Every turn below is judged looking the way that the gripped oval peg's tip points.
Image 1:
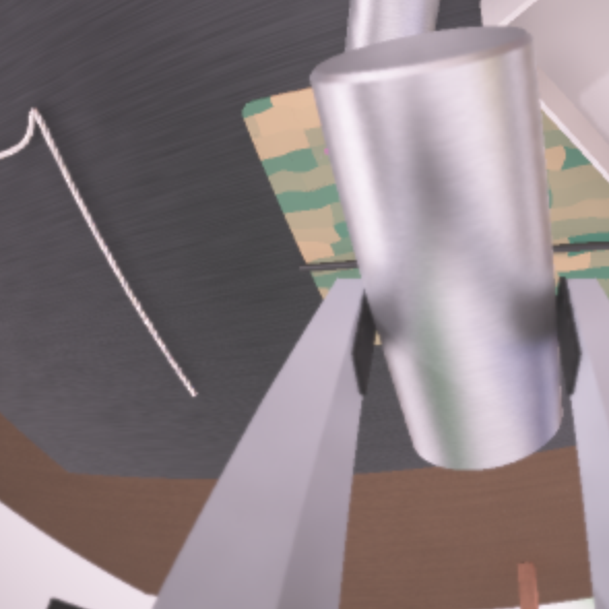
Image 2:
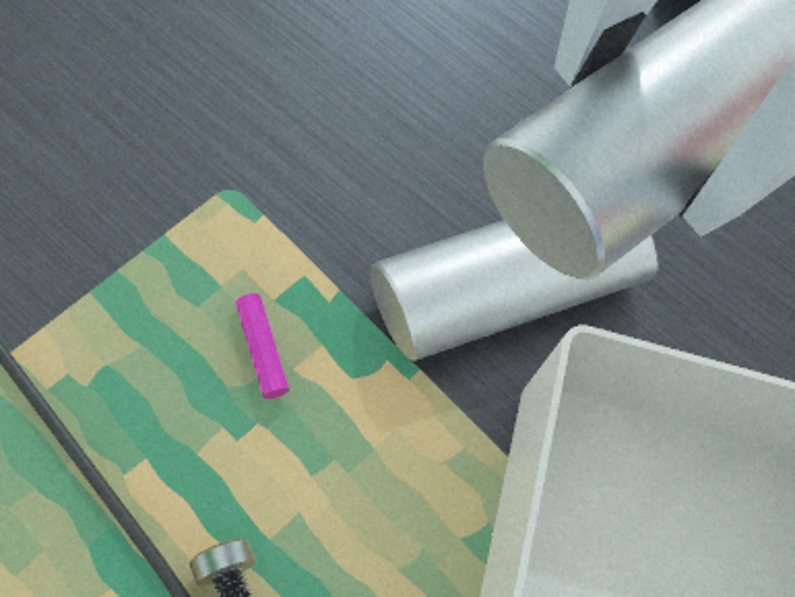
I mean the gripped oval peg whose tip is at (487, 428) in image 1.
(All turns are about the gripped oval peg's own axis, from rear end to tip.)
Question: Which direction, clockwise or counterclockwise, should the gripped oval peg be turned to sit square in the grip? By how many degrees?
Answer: clockwise, 11°
